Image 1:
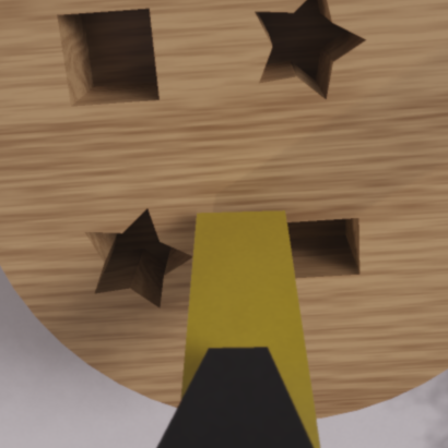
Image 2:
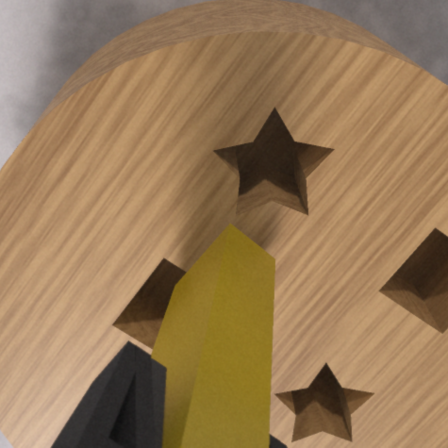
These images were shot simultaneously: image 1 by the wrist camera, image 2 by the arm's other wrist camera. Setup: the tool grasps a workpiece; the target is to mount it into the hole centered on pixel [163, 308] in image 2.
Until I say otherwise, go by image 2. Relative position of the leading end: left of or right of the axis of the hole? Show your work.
Leading end at [225, 270], hole at [163, 308]
Gap along the axis ≈ 0.8 mm
Pushed straight in, it lands at [224, 268]
Its miss has a component of 61.5 px right
Scale that way ≈ 5.63 px/mm
Offset = 61.5 / 5.63 = 10.9 mm
Answer: Right
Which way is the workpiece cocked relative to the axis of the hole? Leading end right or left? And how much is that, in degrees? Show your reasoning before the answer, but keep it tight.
Leading end at [225, 270]
30 mm back along its center line: [207, 356]
If it were straight, that would be at [233, 371]
The difference has a component of 25.9 px left
At about 7.34 px/mm, that's 25.9 / 7.34 = 3.5 mm
Its rear end leans asin(3.5 / 30) = 7° that way, so its leading end points right
Answer: Right, 7 degrees
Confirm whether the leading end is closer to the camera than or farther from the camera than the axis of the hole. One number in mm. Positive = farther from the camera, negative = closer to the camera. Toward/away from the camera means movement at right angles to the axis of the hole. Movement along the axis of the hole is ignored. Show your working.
Image 2: leading end at [225, 270], hole at [163, 308]
Image 1: leading end at [241, 233], hole at [313, 249]
Let g be the gap along the axis, d the offset away from image 2's camera, and s the offset to the right in image 2
s ≈ 10.9 mm
In image 2 it looks -7.3 mm out along the axis: 0.5 g + 0.86 d - 0.07 s = -7.3
In image 1 it looks -5.6 mm out along the axis: 0.41 g - 0.39 d - 0.83 s = -5.6
Solving: g = 0.8 mm, d = -8.0 mm
Answer: -8.0
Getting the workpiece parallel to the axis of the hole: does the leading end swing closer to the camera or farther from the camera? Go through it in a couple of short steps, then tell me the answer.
If it were straight, the workpiece would be seen about 27° from end-on
It's seen about 23° from end-on
Its rear end leans 27 - 23 = 4° closer to the camera, so its leading end points farther from the camera
Answer: Closer
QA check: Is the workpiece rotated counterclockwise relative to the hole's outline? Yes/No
No
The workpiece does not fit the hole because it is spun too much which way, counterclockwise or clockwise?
clockwise
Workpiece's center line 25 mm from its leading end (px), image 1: [244, 318]
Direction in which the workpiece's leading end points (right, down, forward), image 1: [-0.01, -0.46, 0.89]
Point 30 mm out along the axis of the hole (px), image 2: [154, 415]
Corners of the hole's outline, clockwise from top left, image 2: [163, 257], [215, 290], [162, 355], [111, 325]
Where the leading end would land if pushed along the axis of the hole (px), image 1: [241, 231]
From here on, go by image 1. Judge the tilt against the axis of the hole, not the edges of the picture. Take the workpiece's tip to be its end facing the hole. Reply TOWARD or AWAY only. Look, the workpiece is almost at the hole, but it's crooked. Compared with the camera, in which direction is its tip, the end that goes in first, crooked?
TOWARD
